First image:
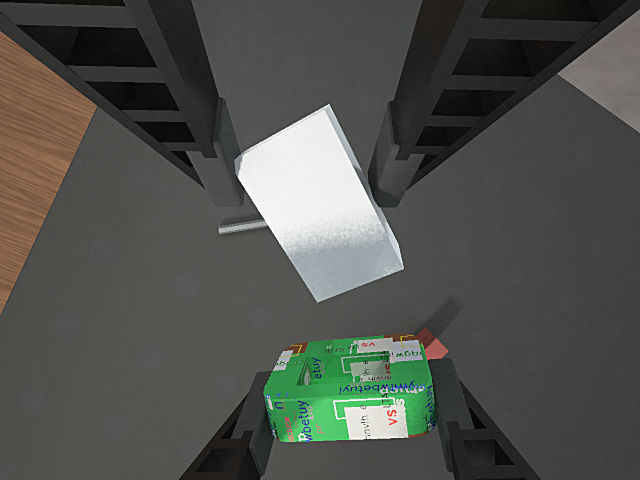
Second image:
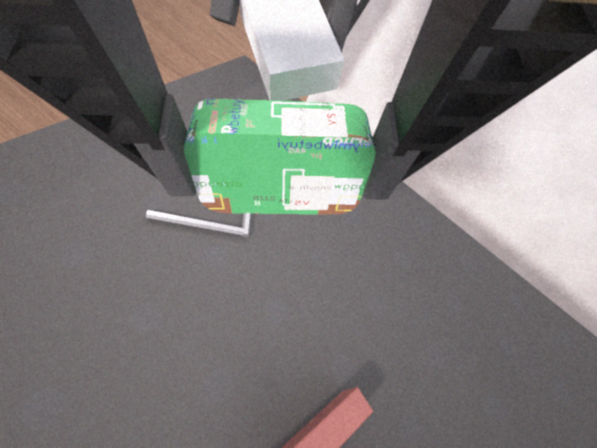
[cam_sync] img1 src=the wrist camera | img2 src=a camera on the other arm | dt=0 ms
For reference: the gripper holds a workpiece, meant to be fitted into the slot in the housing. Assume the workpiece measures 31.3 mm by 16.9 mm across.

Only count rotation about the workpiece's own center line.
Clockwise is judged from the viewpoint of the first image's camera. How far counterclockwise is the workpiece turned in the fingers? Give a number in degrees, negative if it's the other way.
-8.6
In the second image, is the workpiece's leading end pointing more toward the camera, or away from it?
Toward
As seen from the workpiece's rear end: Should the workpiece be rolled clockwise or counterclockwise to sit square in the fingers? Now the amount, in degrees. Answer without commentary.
Counterclockwise, 8.6°
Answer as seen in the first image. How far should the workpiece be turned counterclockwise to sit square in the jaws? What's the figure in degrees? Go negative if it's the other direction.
8.6
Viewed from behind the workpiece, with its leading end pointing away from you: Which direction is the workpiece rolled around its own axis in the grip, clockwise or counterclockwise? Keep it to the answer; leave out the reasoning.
Clockwise
